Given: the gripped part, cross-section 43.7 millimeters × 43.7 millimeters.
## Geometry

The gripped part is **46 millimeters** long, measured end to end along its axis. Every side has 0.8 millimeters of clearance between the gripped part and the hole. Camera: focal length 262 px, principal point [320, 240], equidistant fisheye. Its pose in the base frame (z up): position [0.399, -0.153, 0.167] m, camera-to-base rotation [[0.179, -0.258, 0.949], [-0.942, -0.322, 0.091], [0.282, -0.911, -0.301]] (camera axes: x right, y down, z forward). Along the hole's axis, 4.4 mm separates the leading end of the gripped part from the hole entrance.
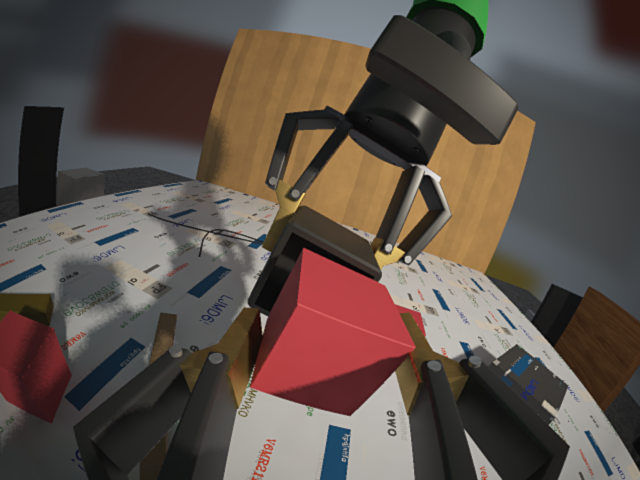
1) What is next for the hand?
Tilt the gripped part's rear end 4 deg to the left, pivoting on its leading end. Turn it 2 deg clockwise, as seen from its rear end. Move the gripped part 7 mm to the left and 3 mm toward the viewer. Then slide it straight in.

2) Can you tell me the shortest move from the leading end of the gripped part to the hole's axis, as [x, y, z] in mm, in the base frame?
[-1.0, 7.3, 2.0]

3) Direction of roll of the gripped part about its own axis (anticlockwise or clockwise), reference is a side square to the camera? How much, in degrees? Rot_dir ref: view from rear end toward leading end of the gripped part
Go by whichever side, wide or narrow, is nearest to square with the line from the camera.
clockwise, 31 deg

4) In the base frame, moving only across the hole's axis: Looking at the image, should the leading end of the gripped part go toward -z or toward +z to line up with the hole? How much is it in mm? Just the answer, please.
+z, 2 mm

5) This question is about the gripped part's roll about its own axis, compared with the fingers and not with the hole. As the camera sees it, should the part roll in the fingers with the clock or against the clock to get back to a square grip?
against the clock

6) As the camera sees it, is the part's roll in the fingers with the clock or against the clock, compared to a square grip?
with the clock

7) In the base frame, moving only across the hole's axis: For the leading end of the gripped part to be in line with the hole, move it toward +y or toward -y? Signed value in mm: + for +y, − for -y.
7

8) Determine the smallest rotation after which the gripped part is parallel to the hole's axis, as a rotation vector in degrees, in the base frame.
[0, 0, -4]

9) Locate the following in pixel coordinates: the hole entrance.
[311, 291]

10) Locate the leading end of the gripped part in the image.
[324, 303]

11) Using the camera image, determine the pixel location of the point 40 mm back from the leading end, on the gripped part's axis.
[328, 361]

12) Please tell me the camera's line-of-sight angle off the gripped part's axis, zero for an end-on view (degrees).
32 deg

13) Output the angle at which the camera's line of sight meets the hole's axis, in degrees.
29 deg

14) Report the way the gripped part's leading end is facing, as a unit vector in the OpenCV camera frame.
[-0.02, -0.32, 0.95]

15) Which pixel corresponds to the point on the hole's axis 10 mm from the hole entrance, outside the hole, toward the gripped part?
[310, 302]

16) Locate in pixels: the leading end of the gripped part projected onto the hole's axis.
[311, 296]

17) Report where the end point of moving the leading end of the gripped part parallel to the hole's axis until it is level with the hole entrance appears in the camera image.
[324, 299]
